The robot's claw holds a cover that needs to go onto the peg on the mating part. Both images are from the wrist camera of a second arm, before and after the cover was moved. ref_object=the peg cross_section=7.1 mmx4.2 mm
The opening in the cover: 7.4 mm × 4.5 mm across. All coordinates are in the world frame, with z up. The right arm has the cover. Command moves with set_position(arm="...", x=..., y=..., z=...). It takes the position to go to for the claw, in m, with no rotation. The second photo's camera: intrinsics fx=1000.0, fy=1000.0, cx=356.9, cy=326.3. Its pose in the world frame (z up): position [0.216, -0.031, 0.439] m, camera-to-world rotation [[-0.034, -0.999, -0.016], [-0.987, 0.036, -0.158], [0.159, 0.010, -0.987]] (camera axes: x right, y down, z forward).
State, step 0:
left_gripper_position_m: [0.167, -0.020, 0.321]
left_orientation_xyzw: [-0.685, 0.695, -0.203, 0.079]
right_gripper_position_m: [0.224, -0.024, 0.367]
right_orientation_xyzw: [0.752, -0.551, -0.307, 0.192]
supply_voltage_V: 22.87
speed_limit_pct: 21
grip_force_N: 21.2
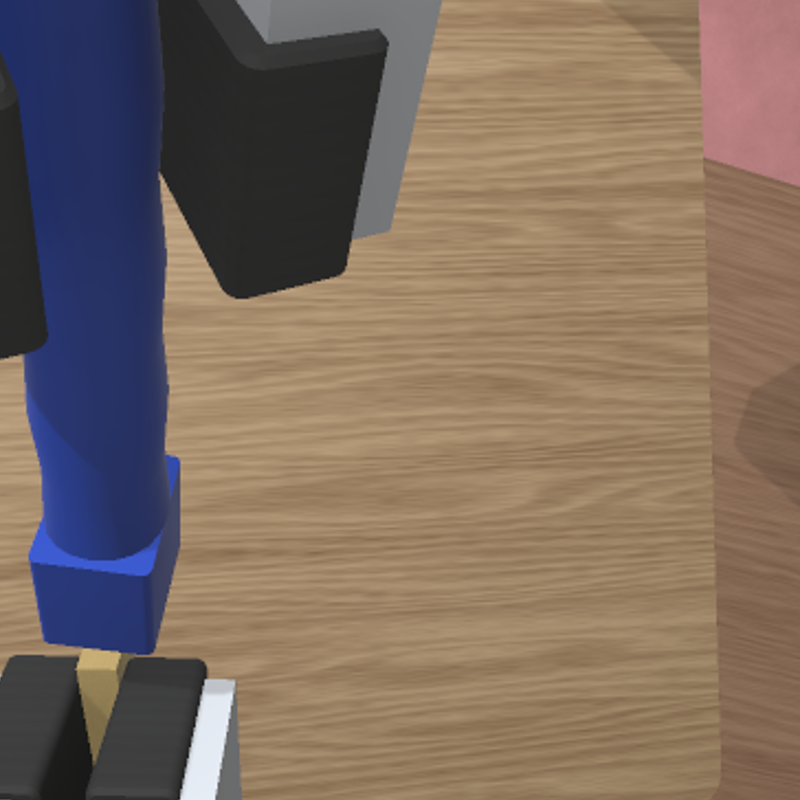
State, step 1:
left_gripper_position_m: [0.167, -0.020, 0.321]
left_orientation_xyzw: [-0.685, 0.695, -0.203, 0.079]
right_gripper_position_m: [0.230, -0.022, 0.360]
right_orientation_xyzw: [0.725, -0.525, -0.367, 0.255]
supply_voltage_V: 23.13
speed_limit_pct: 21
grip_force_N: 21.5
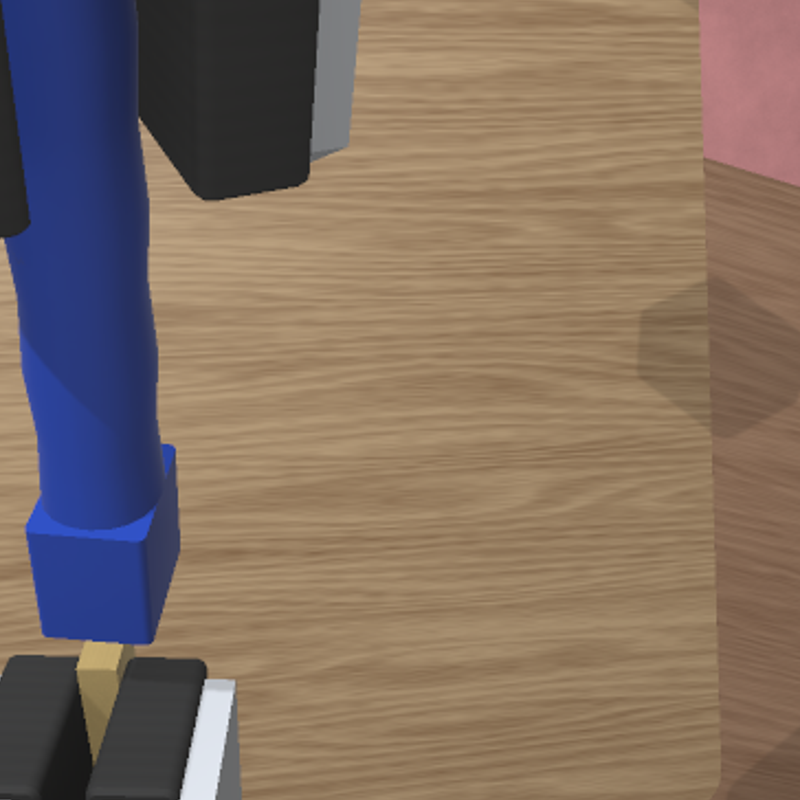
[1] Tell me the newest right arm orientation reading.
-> [0.725, -0.525, -0.367, 0.255]

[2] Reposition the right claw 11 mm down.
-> set_position(arm="right", x=0.230, y=-0.022, z=0.349)
